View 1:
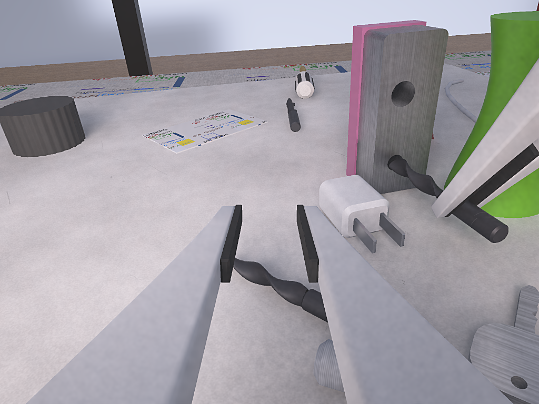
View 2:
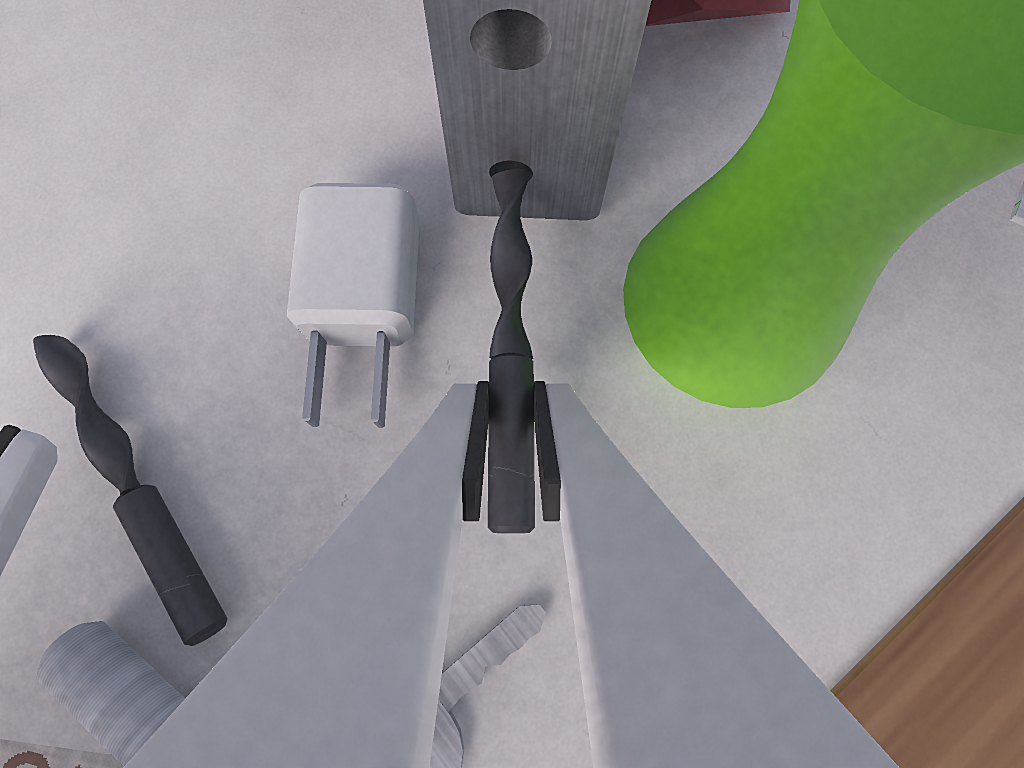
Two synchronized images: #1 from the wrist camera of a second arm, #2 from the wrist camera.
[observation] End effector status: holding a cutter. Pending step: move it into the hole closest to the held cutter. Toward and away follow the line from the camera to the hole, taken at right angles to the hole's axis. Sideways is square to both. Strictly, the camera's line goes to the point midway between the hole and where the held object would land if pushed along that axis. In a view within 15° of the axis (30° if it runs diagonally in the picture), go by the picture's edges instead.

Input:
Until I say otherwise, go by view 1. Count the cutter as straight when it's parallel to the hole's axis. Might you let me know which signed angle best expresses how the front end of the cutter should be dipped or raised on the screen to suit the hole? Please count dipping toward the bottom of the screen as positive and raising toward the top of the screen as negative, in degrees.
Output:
-2°
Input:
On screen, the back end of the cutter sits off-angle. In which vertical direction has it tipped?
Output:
Up
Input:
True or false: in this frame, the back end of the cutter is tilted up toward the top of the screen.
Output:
True
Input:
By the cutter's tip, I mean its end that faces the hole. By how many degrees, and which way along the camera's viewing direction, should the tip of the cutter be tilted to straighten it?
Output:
2° away from the camera
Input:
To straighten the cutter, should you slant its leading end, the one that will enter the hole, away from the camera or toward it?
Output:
away
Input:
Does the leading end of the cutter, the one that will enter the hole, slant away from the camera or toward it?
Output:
toward
